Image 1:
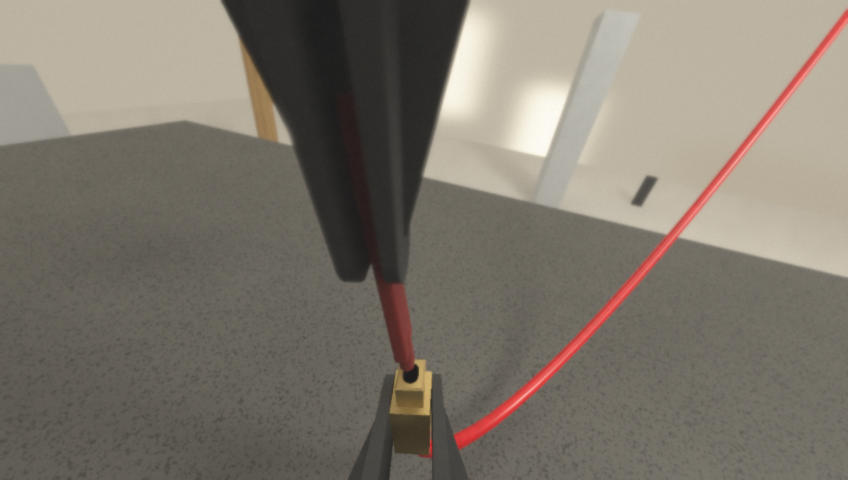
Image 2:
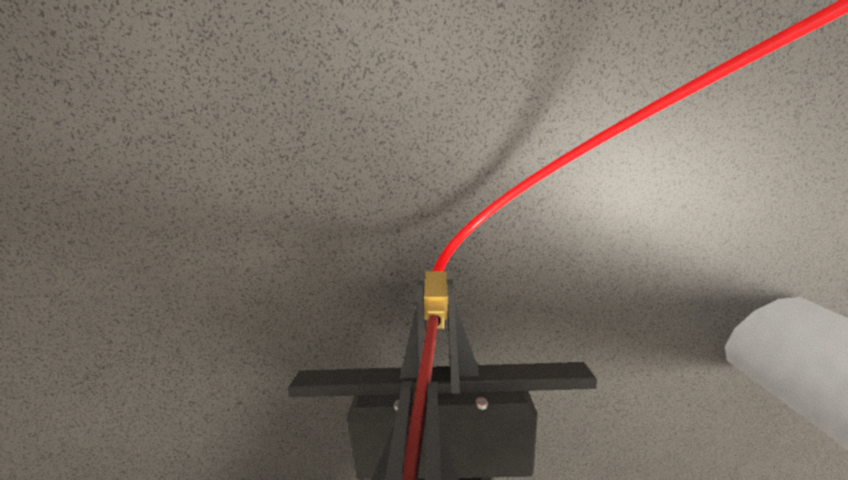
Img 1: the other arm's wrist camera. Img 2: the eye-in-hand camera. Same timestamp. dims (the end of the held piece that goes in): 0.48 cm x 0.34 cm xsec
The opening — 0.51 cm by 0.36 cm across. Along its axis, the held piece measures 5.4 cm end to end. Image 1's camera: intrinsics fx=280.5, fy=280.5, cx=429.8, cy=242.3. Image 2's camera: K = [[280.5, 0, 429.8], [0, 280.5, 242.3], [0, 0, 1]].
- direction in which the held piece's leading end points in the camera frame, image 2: [0.11, -0.39, 0.91]
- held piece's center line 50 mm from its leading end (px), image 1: (358, 128)
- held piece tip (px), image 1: (407, 362)

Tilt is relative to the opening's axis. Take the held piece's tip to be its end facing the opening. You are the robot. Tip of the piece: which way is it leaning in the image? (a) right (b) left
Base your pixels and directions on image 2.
a

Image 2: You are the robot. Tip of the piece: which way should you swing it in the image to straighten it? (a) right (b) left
b
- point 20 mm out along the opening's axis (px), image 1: (407, 309)
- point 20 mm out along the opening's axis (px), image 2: (435, 363)
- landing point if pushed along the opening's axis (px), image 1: (407, 366)
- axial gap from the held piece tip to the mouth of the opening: 0.1 cm
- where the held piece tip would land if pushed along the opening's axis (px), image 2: (433, 317)
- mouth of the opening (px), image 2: (435, 320)
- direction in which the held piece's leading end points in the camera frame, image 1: [0.09, 0.84, 0.53]

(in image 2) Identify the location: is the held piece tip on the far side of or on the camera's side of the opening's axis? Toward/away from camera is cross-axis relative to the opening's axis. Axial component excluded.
camera's side
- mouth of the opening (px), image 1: (410, 372)

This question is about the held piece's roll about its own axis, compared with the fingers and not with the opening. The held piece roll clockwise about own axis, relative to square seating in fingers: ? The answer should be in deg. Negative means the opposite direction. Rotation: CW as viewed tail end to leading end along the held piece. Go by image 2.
0
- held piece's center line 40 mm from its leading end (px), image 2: (416, 431)
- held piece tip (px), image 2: (433, 319)
